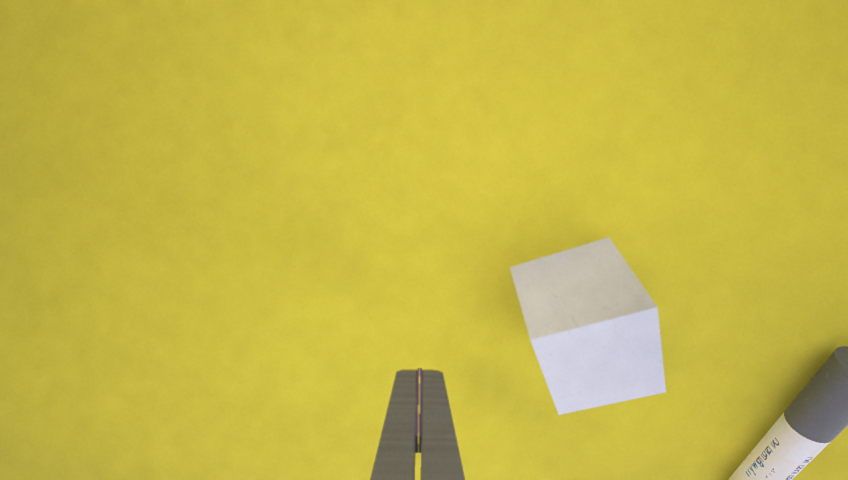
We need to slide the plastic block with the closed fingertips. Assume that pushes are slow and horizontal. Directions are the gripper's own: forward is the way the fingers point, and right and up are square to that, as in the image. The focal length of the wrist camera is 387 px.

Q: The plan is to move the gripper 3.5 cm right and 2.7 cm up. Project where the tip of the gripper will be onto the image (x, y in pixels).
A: [546, 318]

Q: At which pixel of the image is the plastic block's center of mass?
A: [583, 326]

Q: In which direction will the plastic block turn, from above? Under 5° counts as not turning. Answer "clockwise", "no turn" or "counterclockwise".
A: clockwise
